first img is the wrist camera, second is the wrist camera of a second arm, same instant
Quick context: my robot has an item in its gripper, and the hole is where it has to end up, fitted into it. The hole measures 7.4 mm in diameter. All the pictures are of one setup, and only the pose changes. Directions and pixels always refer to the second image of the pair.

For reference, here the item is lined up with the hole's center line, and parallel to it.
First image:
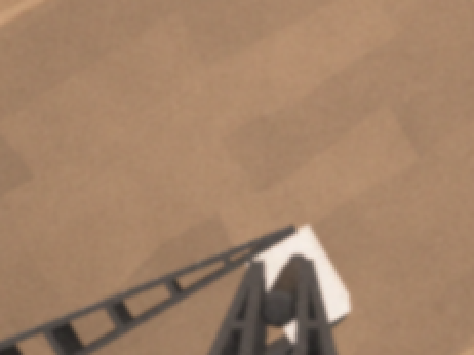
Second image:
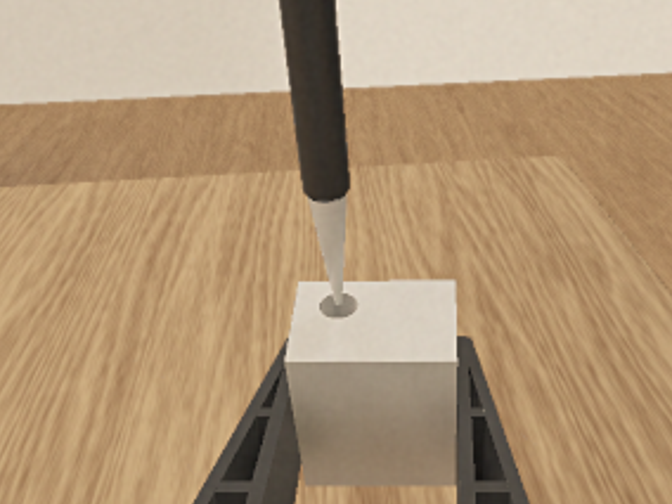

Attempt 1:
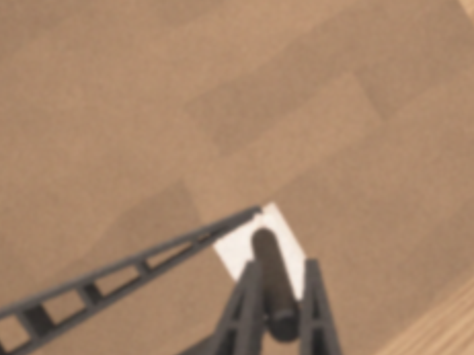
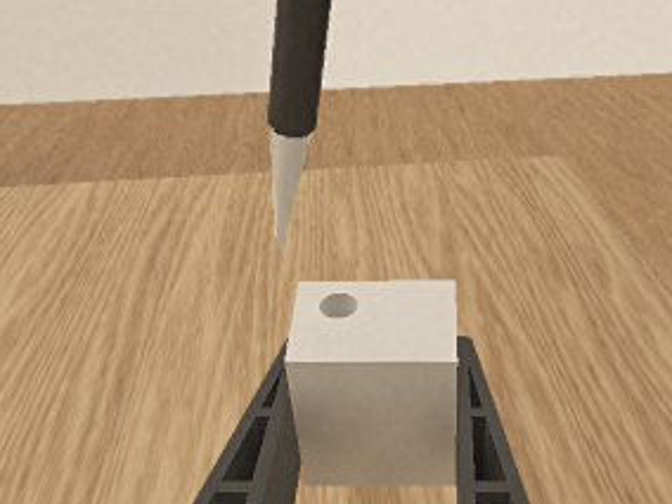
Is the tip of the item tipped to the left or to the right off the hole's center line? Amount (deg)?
Left, 11°
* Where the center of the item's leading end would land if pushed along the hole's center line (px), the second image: (286, 291)
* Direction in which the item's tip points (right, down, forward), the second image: [-0.19, 0.73, 0.66]

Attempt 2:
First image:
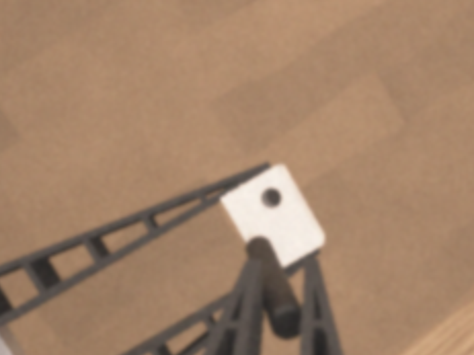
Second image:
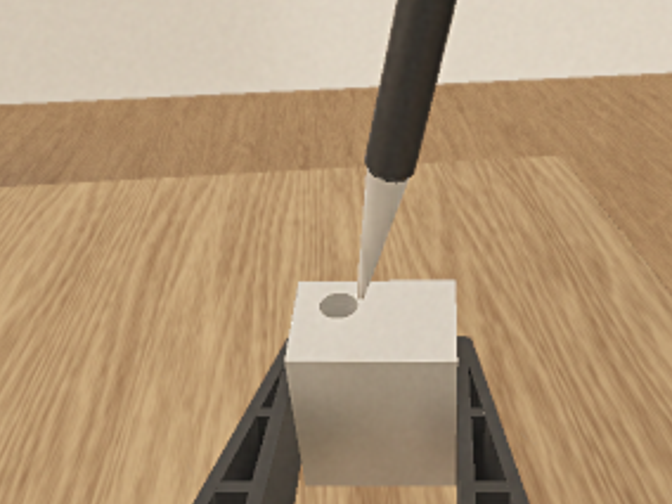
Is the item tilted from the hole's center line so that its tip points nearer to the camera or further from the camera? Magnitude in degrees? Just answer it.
Nearer, 3°
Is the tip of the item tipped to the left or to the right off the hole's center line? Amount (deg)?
Left, 14°
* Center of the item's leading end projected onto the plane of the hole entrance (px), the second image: (363, 340)
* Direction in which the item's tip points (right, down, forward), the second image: [-0.22, 0.76, 0.61]
